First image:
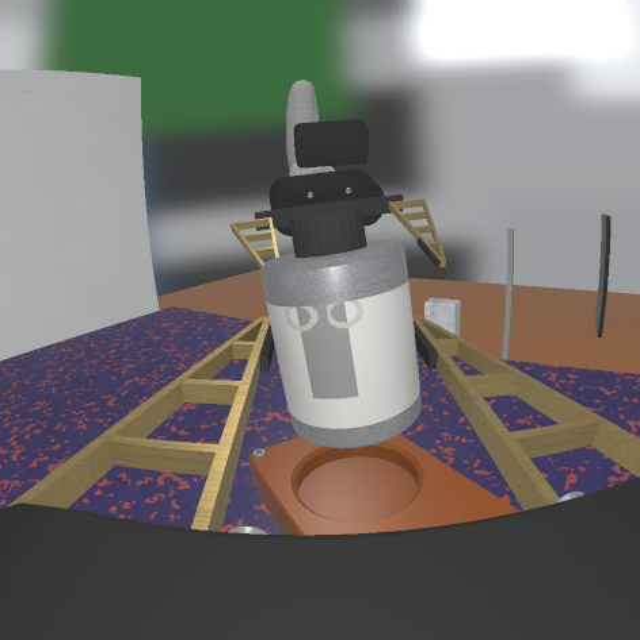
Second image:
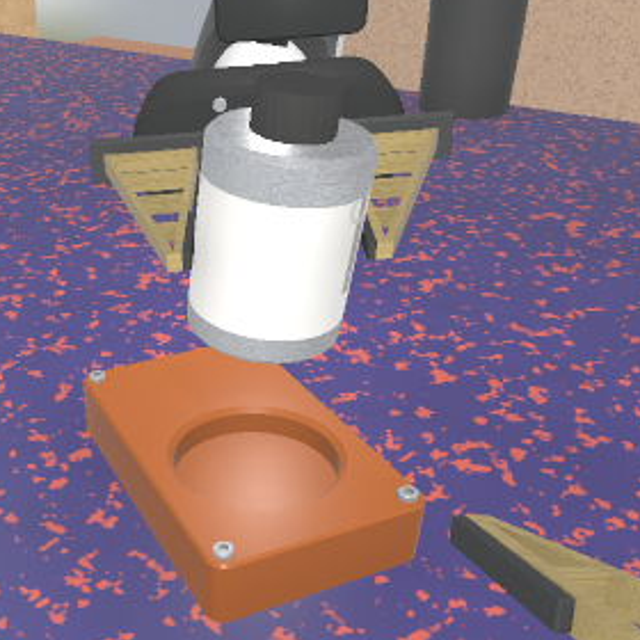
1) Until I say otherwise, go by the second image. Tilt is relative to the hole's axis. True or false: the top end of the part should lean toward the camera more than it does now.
False
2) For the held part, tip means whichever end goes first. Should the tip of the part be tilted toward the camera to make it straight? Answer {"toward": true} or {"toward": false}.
{"toward": true}
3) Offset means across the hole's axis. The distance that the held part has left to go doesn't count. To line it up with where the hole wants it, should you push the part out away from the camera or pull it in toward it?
Pull in
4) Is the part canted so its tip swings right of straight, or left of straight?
Left
